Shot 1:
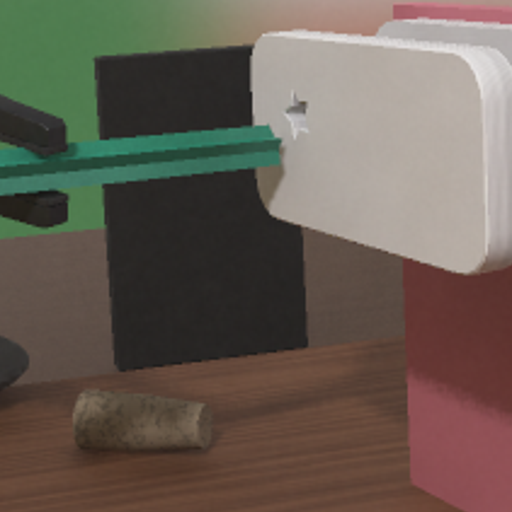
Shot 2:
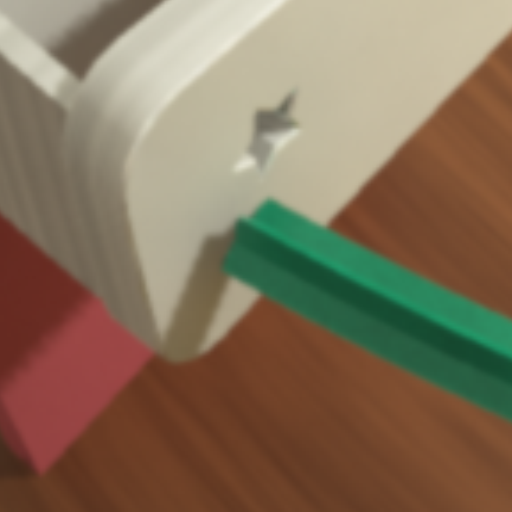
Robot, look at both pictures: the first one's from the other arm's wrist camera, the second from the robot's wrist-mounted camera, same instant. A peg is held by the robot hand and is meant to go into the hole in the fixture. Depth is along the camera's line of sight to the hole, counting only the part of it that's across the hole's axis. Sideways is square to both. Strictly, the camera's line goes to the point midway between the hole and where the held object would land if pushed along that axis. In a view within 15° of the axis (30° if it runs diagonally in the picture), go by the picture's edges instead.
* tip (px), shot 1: (273, 147)
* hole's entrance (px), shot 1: (296, 115)
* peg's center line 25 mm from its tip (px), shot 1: (172, 157)
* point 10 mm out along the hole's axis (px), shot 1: (254, 120)
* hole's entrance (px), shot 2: (270, 135)
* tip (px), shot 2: (243, 237)
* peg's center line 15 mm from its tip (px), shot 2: (374, 308)
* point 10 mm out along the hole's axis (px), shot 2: (350, 190)
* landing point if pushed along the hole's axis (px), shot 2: (229, 227)
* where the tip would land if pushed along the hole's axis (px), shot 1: (281, 146)
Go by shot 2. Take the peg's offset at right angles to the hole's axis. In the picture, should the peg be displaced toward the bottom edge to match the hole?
No
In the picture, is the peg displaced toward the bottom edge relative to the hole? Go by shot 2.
Yes
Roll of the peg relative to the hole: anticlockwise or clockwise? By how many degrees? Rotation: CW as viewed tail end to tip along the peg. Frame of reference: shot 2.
8 degrees clockwise
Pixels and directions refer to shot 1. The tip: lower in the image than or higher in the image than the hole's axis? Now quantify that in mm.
6 mm lower
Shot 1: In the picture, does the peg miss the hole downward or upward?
It misses downward in the picture.
